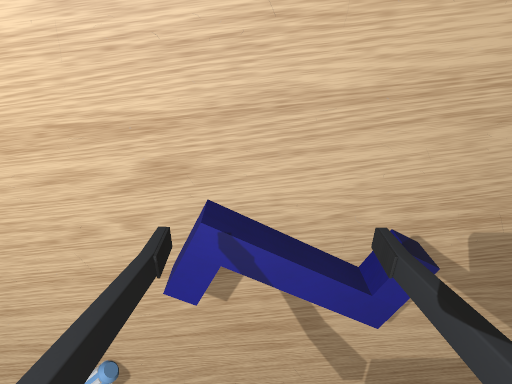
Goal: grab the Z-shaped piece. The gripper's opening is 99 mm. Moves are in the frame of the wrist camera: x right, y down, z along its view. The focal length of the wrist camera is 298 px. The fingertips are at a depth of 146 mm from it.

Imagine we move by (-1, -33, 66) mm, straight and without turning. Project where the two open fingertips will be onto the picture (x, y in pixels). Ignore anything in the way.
(197, 176) and (335, 176)

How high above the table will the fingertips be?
-7 mm

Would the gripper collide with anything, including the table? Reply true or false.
true
